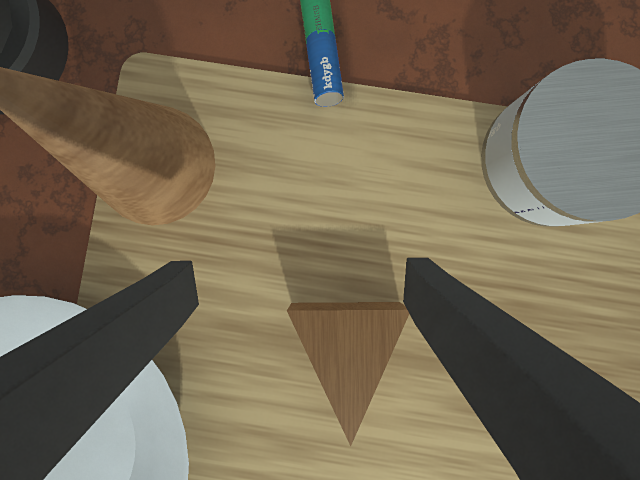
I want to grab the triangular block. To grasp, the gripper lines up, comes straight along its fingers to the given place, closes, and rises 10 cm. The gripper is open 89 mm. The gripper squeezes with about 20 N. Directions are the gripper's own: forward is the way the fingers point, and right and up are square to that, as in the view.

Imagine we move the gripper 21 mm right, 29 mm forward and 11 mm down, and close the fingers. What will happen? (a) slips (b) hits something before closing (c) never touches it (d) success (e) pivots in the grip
c

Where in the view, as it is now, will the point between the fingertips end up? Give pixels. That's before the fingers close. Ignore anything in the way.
(344, 276)

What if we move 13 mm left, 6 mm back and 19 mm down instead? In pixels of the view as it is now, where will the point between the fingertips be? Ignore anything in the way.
(271, 328)

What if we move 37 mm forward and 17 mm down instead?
(305, 280)

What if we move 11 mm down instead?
(300, 305)

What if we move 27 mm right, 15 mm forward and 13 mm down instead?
(357, 291)

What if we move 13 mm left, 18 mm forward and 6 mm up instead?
(274, 253)

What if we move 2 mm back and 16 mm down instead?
(300, 318)

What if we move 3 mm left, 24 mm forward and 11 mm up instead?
(295, 239)
